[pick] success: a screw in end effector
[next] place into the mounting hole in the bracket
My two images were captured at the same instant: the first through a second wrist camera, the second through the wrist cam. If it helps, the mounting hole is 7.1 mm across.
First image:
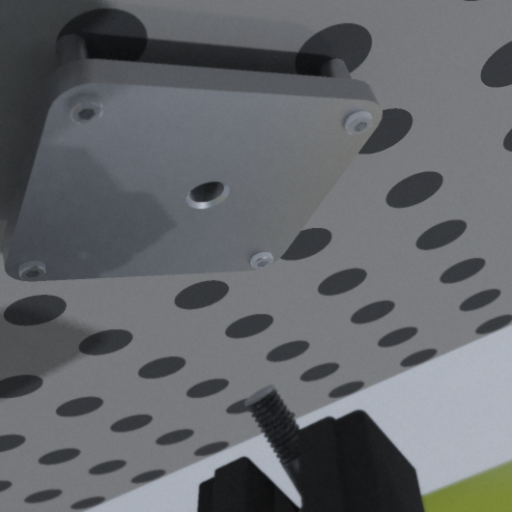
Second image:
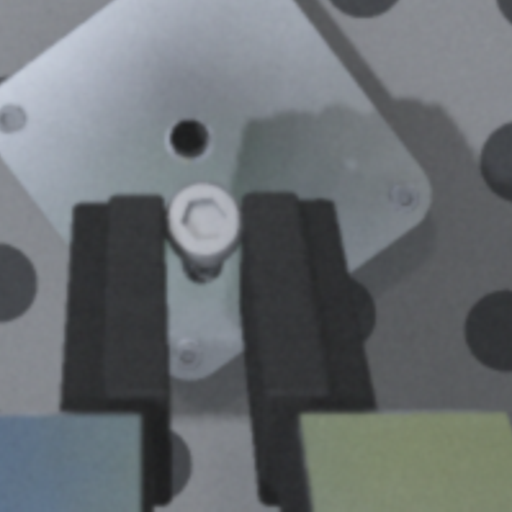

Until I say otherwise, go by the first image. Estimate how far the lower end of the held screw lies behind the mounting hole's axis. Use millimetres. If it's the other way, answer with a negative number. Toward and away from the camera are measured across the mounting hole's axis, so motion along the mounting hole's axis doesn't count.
-4.8

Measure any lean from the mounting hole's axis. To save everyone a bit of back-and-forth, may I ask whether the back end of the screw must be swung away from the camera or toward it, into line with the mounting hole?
Toward

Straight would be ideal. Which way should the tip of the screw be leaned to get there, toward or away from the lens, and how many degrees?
Away from the lens, 30°

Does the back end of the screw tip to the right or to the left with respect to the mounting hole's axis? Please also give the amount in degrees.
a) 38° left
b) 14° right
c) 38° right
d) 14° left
b
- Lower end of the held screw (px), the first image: (258, 393)
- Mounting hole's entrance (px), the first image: (208, 195)
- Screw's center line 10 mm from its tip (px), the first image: (290, 446)
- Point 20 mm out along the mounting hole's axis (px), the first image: (235, 282)
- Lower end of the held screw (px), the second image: (201, 262)
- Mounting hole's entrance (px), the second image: (189, 140)
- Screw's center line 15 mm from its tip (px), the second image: (202, 236)
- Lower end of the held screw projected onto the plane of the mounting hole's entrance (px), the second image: (189, 169)
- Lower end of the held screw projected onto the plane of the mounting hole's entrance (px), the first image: (193, 185)

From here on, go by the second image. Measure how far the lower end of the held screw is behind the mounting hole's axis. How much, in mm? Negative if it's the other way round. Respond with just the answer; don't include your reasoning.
5.2

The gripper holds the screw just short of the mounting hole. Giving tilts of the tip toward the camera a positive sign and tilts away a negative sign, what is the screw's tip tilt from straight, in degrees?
-33°

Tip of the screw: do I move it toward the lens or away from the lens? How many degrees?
Toward the lens, 33°
